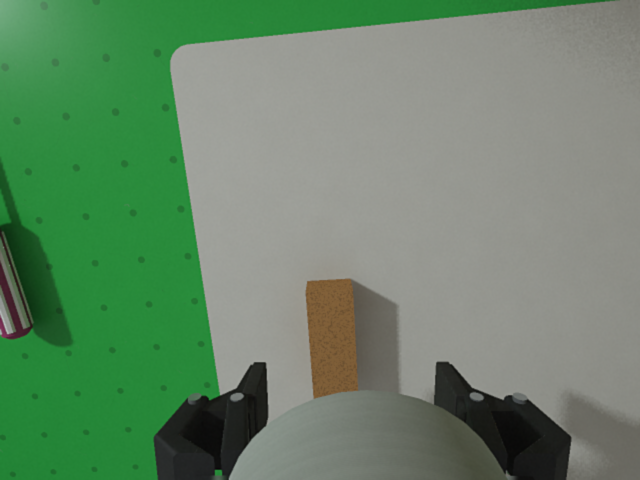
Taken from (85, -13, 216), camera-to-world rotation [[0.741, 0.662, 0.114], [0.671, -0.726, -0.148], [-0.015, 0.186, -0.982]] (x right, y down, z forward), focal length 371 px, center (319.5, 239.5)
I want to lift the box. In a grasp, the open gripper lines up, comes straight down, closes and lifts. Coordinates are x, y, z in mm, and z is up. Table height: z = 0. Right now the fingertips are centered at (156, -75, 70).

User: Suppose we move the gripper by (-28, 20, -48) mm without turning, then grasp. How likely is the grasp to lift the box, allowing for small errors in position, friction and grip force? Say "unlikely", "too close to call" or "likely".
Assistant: too close to call

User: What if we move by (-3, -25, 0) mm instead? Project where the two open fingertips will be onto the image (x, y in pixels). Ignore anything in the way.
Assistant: (226, 422) and (388, 422)

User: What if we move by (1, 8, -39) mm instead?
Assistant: (290, 338) and (426, 337)

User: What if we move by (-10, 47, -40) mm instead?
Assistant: (323, 271) and (462, 270)
